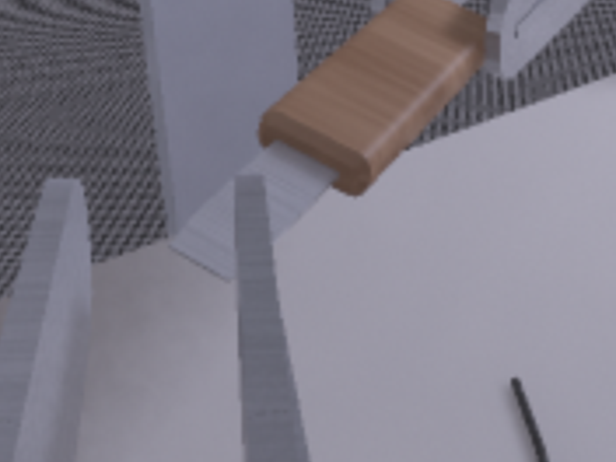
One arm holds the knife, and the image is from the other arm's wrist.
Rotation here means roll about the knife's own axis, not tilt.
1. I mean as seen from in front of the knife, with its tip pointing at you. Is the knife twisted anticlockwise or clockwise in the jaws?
Clockwise
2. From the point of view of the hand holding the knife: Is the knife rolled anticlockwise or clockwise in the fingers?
Anticlockwise
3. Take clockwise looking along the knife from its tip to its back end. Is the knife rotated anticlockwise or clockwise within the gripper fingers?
Clockwise
